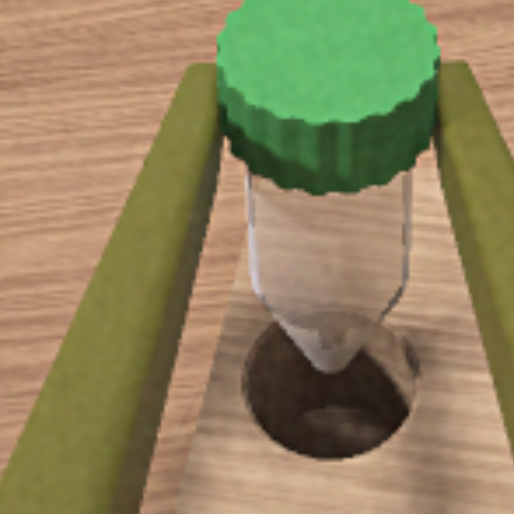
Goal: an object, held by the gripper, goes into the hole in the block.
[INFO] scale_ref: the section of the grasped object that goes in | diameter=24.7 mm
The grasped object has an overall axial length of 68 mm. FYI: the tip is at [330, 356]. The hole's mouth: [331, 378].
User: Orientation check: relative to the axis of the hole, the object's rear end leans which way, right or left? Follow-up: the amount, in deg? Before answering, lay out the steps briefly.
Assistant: Tip at [330, 356]
50 mm back along its center line: [328, 137]
If it were straight, that would be at [321, 147]
The difference has a component of 7.8 px right
At about 6.97 px/mm, that's 7.8 / 6.97 = 1.1 mm
Its rear end leans asin(1.1 / 50) = 1° that way, so its tip points left
Answer: Right, 1°
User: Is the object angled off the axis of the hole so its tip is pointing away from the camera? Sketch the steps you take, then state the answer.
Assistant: If it were straight, the object would be seen about 35° from end-on
It's seen about 37° from end-on
Its rear end leans 37 - 35 = 2° away from the camera, so its tip points toward the camera
Answer: No
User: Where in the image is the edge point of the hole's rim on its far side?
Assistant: [328, 307]
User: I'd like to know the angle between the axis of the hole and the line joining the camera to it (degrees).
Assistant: 34°
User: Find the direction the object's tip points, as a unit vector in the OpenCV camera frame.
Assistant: [0.01, 0.82, 0.57]
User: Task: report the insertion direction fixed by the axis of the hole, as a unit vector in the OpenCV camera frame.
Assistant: [0.03, 0.80, 0.60]
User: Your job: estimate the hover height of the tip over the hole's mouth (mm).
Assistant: 5.1 mm
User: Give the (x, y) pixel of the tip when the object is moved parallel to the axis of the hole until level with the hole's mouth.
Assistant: [331, 375]
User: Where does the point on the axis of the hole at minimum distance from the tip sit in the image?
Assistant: [330, 360]
